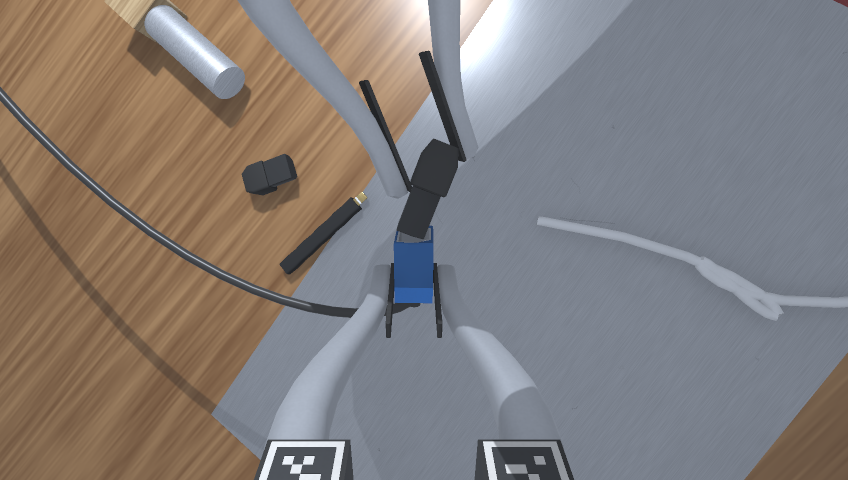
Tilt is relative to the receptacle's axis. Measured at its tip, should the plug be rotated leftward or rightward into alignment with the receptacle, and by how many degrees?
Rightward, 21.1°
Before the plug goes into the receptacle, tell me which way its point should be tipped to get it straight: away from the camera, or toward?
Away
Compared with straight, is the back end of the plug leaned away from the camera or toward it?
Away from the camera
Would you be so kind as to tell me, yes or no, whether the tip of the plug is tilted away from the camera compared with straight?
No
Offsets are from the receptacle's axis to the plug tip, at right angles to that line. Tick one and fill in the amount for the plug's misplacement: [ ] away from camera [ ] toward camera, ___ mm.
Toward camera, 5.5 mm
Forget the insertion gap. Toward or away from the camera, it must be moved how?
Away from the camera
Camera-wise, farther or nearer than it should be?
Nearer
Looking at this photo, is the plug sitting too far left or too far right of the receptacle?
It's sitting too far left.
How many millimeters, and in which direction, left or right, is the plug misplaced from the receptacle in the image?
1.5 mm, left
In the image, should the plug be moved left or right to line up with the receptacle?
Right
